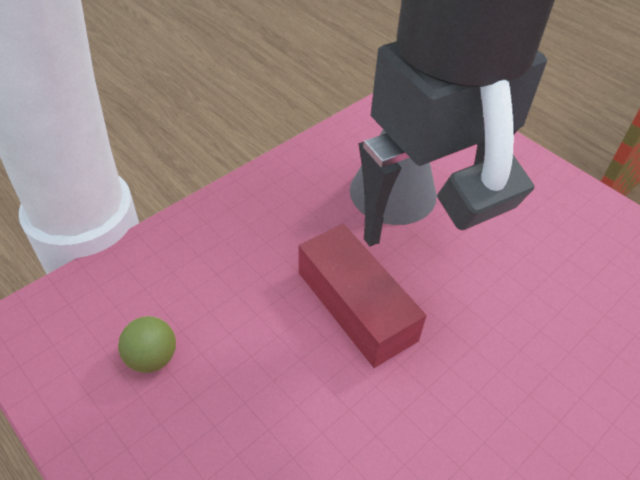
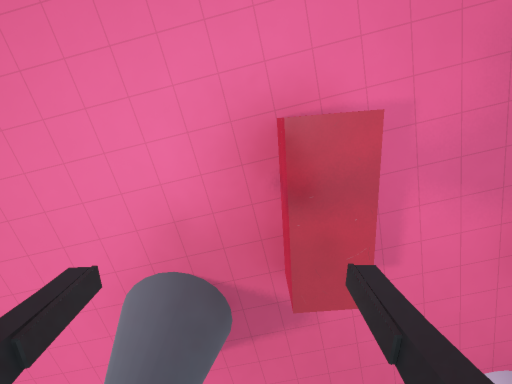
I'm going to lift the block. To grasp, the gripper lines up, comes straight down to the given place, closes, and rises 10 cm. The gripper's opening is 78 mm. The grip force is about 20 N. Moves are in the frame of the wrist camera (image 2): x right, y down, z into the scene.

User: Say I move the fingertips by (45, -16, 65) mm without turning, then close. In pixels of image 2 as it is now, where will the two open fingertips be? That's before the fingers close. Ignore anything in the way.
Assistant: (249, 210) and (381, 209)

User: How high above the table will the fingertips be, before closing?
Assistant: 10 mm

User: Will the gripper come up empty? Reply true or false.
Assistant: false

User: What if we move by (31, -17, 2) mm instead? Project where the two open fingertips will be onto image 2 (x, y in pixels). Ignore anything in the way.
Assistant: (201, 220) and (440, 218)

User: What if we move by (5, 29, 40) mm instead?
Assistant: (164, 306) and (324, 304)
